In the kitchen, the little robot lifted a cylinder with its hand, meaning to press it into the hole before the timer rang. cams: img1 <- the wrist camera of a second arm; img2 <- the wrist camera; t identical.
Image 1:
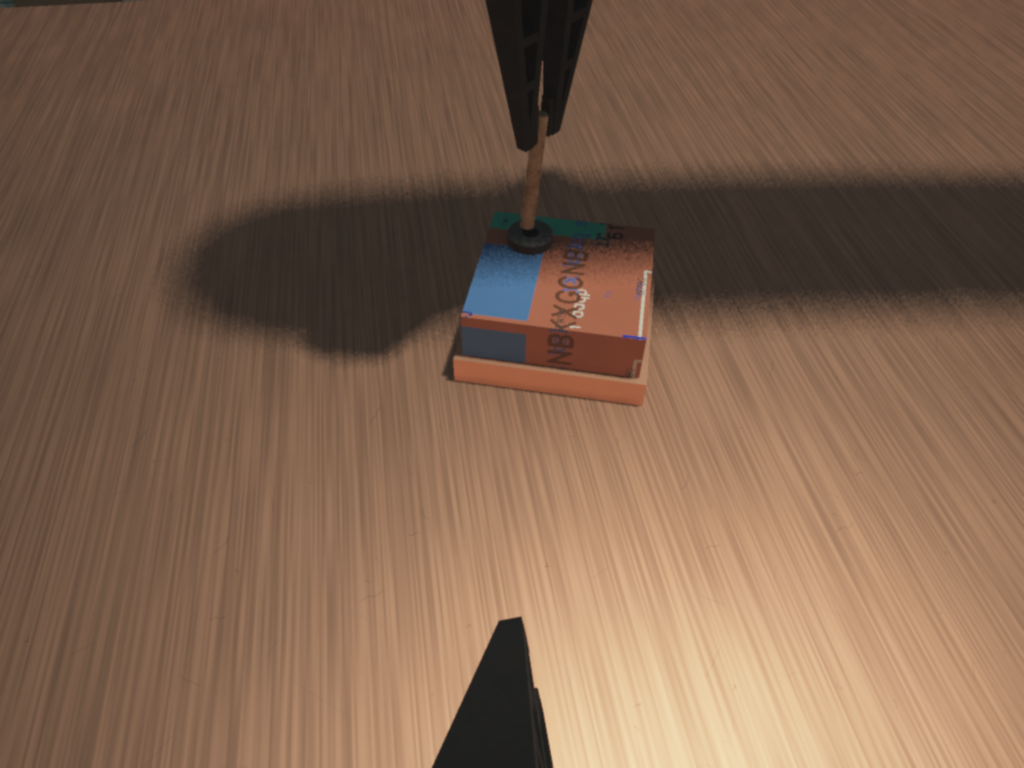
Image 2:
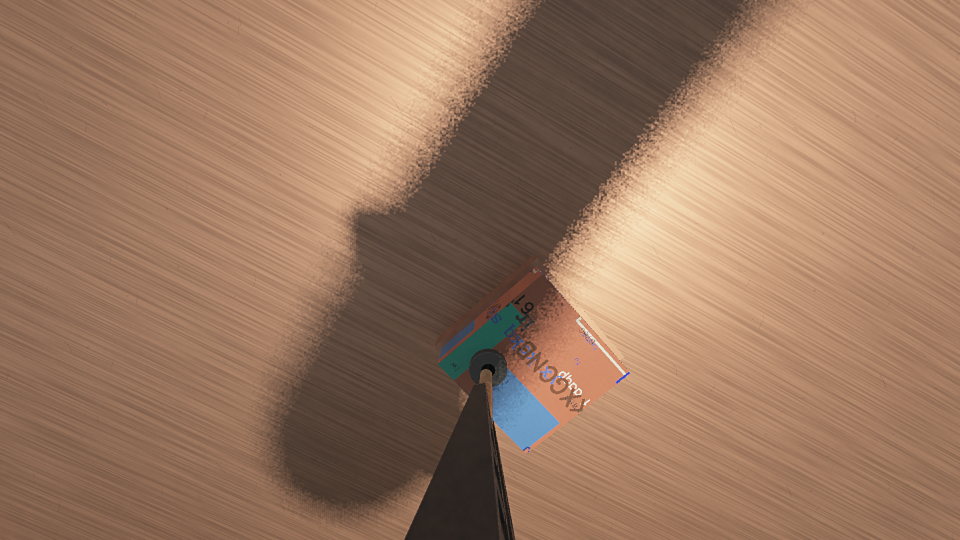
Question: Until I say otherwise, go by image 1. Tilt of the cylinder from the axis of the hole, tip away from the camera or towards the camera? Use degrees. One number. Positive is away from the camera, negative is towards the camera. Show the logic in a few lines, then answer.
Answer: If it were straight, the cylinder would be seen about 54° from end-on
It's seen about 59° from end-on
Its tail end leans 59 - 54 = 5° away from the camera, so its tip points towards the camera
Final answer: -5

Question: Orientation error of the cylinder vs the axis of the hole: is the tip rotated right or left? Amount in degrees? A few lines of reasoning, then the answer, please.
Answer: Tip at [526, 226]
30 mm back along its center line: [535, 156]
If it were straight, that would be at [528, 159]
The difference has a component of 6.6 px right
At about 2.71 px/mm, that's 6.6 / 2.71 = 2.4 mm
Its tail end leans asin(2.4 / 30) = 5° that way, so its tip points left
Final answer: left, 5°

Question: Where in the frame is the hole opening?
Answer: [530, 232]

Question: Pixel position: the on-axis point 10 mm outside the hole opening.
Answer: [531, 210]

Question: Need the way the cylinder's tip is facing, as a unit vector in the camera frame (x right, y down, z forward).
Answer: [-0.10, 0.74, 0.67]

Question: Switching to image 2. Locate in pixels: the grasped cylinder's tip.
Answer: [486, 374]

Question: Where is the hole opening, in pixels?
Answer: [488, 370]

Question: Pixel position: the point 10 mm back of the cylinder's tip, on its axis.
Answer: [485, 382]

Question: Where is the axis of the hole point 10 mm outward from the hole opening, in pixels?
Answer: [488, 380]

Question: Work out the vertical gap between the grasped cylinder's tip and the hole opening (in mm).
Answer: 2.4 mm

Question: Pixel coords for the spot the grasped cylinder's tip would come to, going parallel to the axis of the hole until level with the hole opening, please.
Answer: [486, 372]

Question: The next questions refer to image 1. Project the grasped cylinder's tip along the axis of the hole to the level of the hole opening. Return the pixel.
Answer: [526, 231]
